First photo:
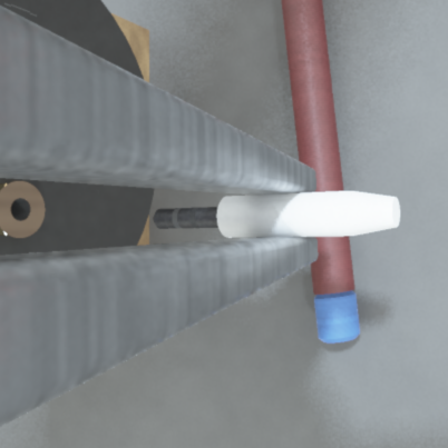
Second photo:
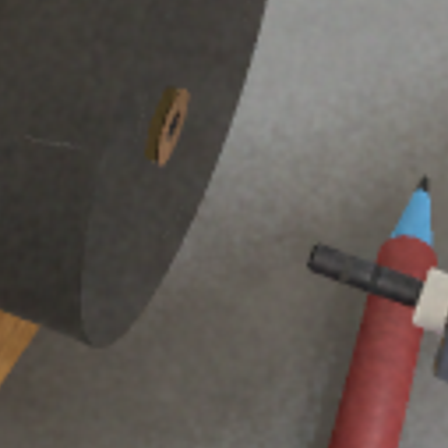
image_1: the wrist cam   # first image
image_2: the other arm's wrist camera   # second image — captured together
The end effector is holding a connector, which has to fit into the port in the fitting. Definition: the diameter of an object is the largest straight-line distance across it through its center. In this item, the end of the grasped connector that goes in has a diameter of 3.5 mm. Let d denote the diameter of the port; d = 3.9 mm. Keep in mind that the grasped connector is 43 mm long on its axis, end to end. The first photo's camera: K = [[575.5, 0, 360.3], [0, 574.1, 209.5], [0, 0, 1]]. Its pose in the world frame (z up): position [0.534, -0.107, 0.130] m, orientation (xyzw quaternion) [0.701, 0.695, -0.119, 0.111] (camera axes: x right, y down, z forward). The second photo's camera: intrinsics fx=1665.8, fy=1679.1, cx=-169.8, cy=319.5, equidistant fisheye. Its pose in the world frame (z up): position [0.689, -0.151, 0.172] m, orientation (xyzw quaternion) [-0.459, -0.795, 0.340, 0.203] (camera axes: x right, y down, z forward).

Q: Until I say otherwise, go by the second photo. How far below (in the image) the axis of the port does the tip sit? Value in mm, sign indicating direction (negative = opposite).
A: 8.8
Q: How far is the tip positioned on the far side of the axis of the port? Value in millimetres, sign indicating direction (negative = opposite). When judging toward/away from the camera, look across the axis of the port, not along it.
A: 4.6
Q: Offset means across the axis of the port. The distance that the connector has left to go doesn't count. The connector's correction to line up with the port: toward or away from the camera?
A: Toward
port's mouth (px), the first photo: (20, 209)
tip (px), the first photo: (158, 218)
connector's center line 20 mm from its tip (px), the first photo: (260, 215)
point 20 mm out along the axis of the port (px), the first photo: (117, 208)
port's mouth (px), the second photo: (172, 126)
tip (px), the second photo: (310, 255)
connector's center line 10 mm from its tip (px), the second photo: (389, 284)
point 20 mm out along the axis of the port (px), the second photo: (331, 183)
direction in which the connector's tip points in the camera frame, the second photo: [-0.88, -0.33, 0.34]
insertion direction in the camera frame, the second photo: [-0.87, -0.35, 0.35]
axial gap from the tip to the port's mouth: 20.0 mm
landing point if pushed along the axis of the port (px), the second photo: (156, 199)
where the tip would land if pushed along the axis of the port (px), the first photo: (67, 219)
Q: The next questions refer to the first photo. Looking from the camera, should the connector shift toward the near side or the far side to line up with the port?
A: Near side
